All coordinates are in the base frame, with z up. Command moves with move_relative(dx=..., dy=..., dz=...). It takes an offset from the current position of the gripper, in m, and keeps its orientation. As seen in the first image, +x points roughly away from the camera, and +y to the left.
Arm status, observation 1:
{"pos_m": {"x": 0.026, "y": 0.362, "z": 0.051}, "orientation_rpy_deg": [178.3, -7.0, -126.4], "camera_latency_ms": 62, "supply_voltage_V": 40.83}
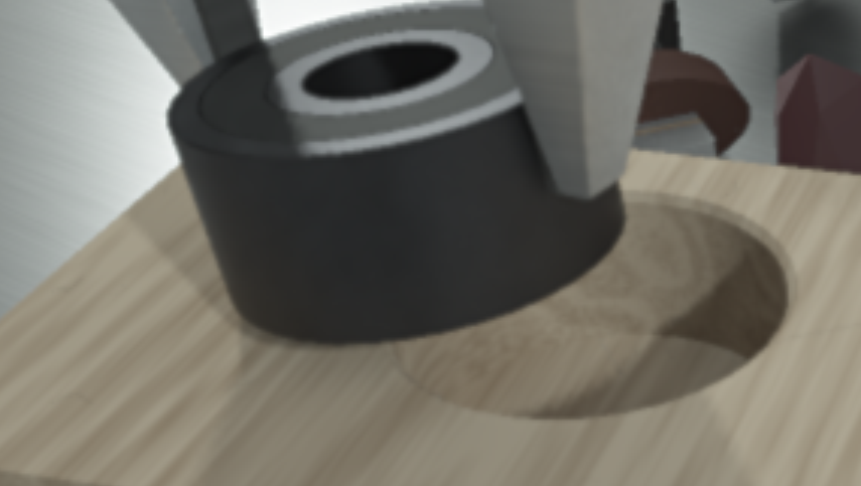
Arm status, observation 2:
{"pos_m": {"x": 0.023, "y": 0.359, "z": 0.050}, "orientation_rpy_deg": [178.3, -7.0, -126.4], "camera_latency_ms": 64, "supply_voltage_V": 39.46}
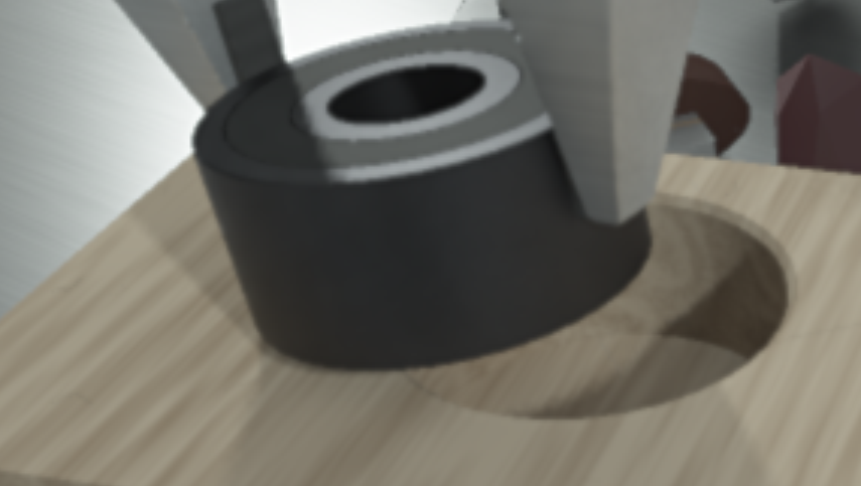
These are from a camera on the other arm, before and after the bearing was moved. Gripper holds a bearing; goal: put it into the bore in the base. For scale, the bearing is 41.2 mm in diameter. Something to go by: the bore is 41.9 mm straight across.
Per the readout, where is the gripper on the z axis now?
0.050 m
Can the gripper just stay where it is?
move_relative(dx=0.000, dy=0.000, dz=0.000)
